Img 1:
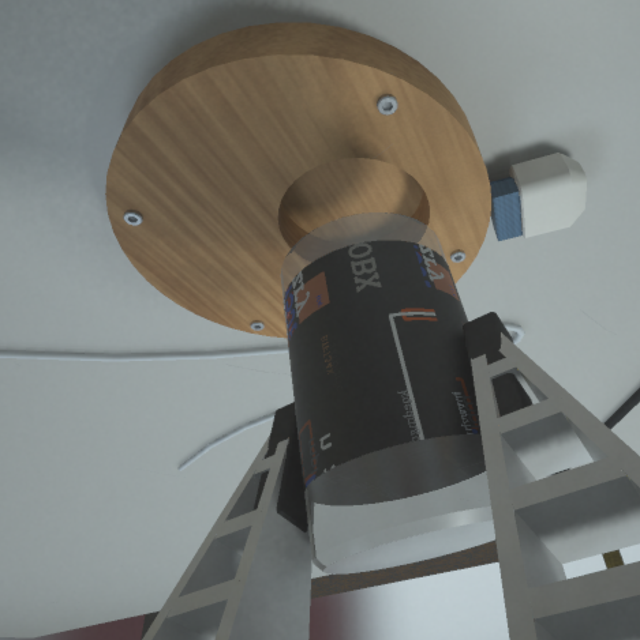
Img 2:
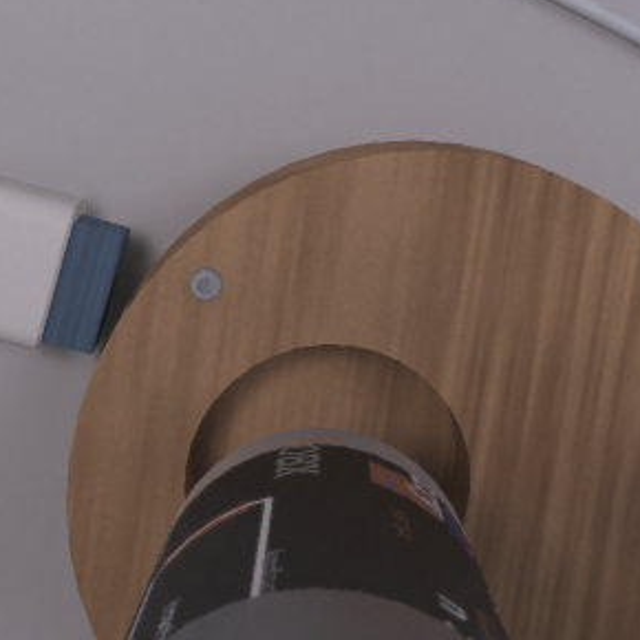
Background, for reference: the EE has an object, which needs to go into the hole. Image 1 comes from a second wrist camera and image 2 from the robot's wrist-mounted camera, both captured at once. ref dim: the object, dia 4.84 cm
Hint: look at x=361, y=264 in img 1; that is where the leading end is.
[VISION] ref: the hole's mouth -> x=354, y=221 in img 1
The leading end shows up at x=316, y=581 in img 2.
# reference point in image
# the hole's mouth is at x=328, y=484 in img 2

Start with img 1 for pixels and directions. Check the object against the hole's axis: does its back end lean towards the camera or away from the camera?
away
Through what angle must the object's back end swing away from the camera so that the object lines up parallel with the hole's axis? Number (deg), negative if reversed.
-5
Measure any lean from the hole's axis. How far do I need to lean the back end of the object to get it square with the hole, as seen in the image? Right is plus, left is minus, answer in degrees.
-6°
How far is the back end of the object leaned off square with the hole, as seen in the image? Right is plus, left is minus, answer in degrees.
6°
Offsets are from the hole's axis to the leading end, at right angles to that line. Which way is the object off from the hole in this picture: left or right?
right
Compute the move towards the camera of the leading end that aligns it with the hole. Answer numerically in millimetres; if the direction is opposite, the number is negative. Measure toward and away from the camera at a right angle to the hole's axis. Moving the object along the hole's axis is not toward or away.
-5.5
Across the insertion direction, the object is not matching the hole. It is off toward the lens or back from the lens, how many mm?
Toward the lens, 5.5 mm.
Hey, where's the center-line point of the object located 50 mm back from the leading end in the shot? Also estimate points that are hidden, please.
x=398, y=424
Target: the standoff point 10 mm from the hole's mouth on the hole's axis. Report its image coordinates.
x=356, y=242
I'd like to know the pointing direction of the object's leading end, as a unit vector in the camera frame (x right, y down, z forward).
[-0.20, -0.80, 0.56]
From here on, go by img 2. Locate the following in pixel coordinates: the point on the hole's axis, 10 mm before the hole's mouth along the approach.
x=332, y=510
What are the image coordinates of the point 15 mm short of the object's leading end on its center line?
x=316, y=624
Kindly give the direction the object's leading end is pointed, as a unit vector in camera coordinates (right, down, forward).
[0.00, 0.04, 1.00]
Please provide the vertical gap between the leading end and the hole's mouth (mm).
25.1 mm
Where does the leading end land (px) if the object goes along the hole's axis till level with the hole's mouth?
x=308, y=507
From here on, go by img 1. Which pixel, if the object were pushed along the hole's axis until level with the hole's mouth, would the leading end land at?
x=356, y=208
